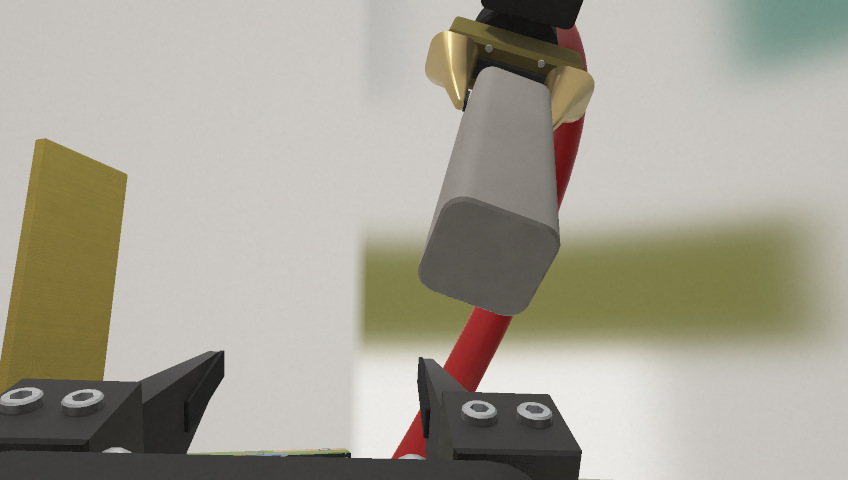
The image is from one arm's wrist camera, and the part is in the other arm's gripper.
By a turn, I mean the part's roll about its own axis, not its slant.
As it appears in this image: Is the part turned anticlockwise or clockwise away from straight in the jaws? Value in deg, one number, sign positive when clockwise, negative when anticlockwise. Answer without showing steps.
4
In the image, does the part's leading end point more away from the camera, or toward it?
toward
